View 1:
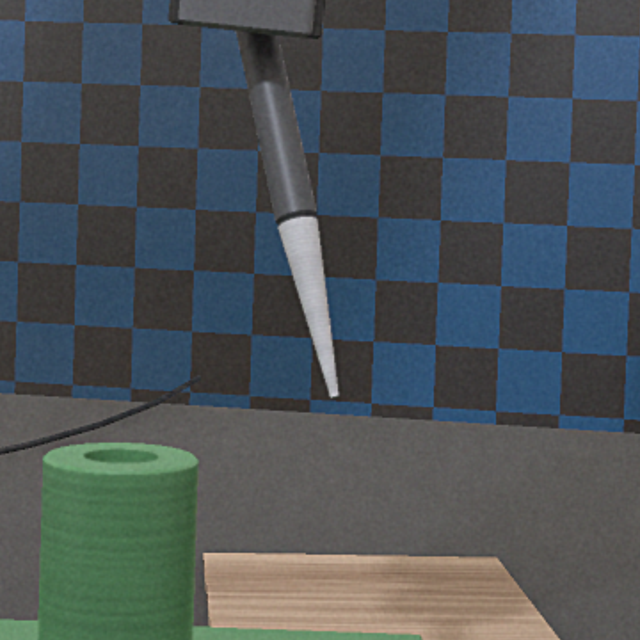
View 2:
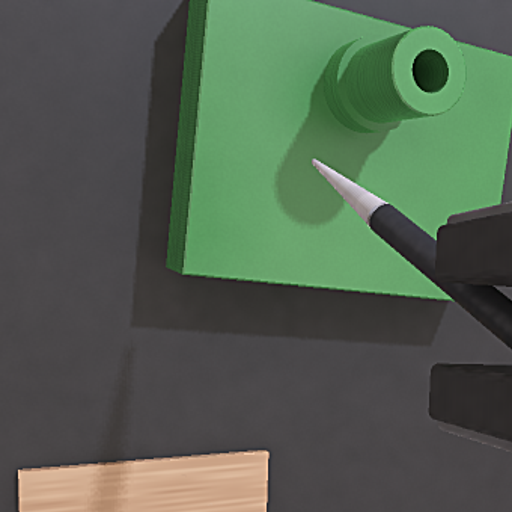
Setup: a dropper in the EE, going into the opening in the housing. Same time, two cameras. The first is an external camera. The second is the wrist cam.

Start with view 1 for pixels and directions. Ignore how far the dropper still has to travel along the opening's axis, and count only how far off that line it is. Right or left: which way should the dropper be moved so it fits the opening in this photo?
left
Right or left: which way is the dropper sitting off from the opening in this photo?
right
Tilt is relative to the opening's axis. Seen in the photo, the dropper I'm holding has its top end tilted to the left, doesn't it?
Yes
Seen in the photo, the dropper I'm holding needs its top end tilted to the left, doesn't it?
No
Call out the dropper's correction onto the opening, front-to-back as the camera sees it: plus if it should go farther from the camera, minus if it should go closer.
-23.5 mm
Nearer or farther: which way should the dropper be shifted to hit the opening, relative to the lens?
Nearer
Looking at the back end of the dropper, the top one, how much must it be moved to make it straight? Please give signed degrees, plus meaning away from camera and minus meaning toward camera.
-23°
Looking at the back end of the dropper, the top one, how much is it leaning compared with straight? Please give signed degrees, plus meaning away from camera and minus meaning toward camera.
+23°
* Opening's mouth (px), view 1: [121, 456]
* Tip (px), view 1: [334, 397]
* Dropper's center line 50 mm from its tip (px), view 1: [264, 69]
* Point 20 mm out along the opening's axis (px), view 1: [126, 294]
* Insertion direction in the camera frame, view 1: [-0.03, 1.00, 0.04]
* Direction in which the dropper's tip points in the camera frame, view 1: [0.19, 0.92, -0.34]
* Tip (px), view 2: [313, 161]
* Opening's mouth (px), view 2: [430, 71]
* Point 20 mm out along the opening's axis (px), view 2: [478, 59]
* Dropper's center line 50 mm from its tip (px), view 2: [457, 280]
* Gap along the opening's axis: 4.5 mm
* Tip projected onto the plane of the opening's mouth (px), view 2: [306, 162]
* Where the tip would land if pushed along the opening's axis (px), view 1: [333, 430]
